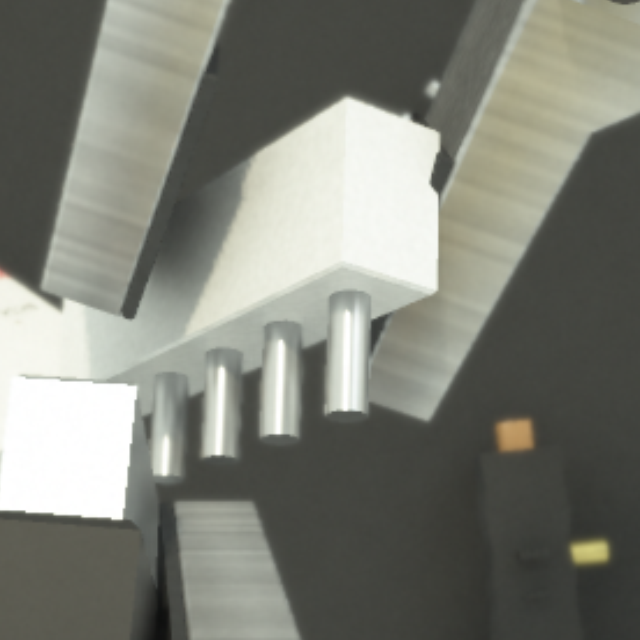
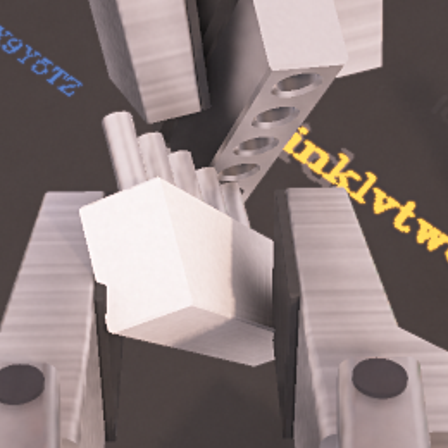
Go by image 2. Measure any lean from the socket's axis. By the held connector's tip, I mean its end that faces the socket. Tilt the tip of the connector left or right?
Right
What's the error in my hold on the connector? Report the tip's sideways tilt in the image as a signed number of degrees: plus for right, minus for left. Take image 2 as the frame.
-2.9°
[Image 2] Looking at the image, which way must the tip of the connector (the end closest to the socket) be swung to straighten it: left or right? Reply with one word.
right
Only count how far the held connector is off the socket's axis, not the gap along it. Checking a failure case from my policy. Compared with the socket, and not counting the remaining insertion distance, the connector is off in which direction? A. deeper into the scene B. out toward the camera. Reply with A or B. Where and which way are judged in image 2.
B
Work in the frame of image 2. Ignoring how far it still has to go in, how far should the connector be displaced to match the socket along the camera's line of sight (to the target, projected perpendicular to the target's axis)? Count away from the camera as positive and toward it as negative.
+3.8 mm
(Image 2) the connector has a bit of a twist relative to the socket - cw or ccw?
ccw
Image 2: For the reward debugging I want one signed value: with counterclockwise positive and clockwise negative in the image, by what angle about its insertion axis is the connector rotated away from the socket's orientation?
36.2°
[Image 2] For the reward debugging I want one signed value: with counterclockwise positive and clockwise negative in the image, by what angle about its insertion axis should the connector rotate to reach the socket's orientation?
-36.2°
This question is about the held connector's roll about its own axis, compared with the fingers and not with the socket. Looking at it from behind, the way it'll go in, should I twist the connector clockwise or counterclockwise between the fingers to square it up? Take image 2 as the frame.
clockwise
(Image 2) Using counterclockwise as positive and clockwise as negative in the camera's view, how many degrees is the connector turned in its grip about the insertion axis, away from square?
+22.7°
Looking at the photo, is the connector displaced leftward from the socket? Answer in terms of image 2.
Yes
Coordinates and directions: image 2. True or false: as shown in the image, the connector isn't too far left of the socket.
False
